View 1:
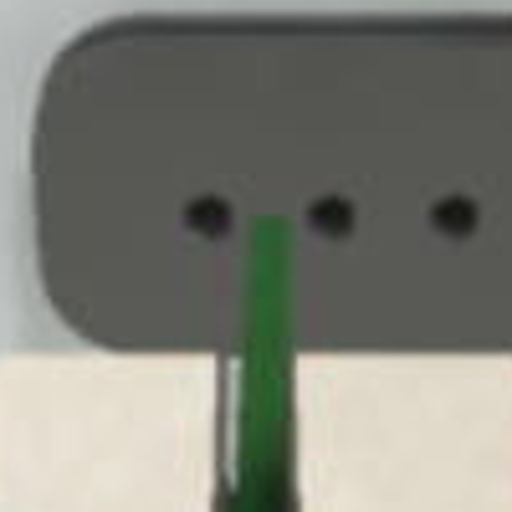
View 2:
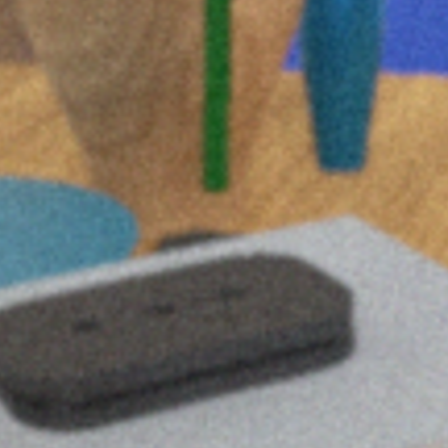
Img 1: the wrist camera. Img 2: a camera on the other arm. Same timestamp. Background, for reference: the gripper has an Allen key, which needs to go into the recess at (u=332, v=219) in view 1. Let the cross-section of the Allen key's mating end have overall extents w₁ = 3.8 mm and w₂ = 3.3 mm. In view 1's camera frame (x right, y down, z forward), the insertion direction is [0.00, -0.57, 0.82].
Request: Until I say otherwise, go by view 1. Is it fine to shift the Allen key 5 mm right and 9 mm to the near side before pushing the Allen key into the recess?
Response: No. That move goes the wrong way. Tilt the Allen key's rear end 3 deg to the far side, pivoting on its leading end. Shift the Allen key 5 mm right and 9 mm to the far side. Then push it straight in.
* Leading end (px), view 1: (269, 232)
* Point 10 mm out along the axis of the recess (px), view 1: (336, 274)
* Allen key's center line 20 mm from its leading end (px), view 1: (264, 354)
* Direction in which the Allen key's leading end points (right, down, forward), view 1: [0.02, -0.53, 0.85]
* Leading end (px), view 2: (216, 190)
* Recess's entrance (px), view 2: (160, 308)
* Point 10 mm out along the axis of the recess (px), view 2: (156, 239)
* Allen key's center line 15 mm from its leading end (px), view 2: (217, 80)
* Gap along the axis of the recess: 18 mm
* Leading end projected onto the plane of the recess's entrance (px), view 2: (222, 318)
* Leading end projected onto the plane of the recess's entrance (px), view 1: (268, 132)
